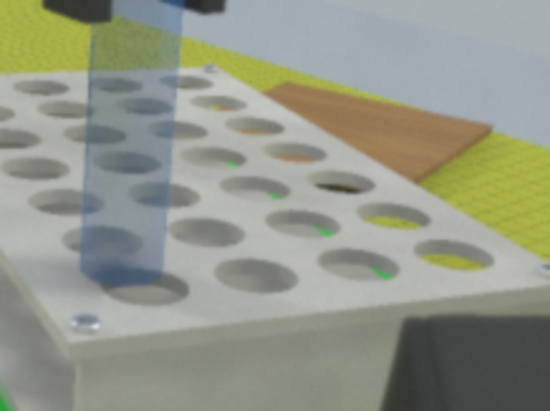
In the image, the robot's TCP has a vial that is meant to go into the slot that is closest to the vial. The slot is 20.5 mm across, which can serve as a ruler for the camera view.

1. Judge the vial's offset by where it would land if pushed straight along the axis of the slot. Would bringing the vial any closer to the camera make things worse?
No
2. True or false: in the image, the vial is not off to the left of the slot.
False
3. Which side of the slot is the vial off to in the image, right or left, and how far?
Left, 6 mm
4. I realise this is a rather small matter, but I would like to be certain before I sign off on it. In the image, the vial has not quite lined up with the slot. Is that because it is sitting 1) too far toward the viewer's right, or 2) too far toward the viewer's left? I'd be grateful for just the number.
2
